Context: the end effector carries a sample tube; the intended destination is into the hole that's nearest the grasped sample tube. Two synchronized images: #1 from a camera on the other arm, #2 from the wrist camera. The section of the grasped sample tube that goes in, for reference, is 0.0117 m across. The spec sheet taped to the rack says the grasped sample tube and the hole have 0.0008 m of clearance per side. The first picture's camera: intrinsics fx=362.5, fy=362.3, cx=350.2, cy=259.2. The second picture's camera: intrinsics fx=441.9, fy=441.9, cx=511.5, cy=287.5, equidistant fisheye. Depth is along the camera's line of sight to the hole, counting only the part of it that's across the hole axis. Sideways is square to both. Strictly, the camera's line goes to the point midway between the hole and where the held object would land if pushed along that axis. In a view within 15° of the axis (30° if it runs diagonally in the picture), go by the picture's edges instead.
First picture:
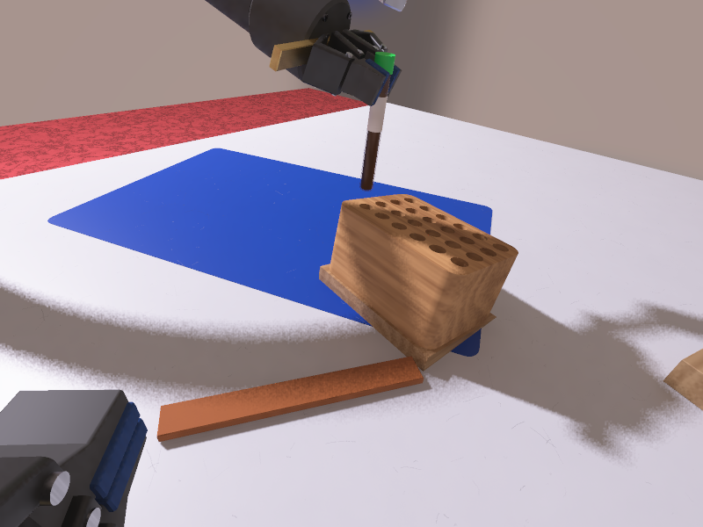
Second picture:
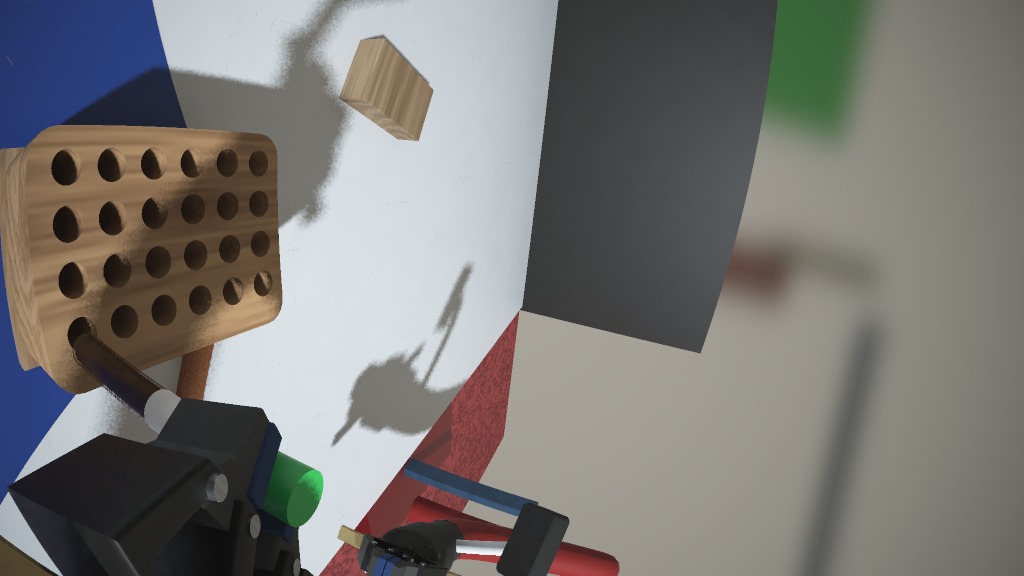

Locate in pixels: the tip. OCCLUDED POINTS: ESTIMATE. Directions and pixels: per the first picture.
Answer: (366, 188)
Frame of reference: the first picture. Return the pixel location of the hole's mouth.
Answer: (366, 206)
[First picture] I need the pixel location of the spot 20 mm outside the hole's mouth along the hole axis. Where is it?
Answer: (371, 185)
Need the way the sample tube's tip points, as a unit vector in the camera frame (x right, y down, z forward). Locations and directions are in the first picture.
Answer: [-0.10, 0.77, 0.63]
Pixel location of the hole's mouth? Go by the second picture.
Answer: (82, 334)
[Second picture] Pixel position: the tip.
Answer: (85, 348)
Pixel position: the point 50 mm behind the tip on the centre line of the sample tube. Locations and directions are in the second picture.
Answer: (158, 407)
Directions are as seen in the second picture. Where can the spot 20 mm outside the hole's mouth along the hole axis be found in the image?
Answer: (98, 344)
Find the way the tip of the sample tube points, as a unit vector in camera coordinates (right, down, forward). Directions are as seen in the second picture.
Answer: [-0.96, -0.24, 0.18]
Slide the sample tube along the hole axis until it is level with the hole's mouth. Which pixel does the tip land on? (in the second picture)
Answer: (73, 341)
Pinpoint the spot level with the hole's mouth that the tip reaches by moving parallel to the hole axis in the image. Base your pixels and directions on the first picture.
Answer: (362, 204)
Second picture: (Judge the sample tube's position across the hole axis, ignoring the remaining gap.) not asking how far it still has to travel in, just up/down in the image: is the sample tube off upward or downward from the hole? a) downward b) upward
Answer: a
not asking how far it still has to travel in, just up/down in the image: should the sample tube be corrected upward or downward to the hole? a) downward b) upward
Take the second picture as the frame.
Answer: b
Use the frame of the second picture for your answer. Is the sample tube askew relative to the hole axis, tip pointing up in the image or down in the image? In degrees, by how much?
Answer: Up, 5°
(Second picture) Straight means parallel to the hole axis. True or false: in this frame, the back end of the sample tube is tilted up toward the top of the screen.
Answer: False
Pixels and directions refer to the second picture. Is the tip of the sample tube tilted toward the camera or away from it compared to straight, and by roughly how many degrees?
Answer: Toward the camera, 10°
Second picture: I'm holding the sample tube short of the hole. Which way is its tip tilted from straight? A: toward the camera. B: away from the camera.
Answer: A
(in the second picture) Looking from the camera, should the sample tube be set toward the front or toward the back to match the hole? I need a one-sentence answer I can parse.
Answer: It should be set toward the back.
